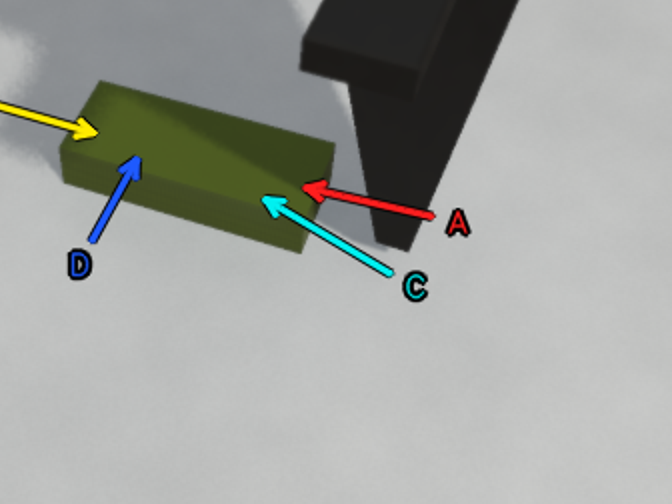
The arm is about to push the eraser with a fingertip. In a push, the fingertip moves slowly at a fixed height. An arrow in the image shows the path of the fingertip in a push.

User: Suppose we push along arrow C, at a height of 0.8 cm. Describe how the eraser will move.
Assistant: It slides along with almost no turn.

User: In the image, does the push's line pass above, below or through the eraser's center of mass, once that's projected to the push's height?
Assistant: Through it

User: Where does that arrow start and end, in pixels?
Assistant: From (390, 273) to (266, 199)
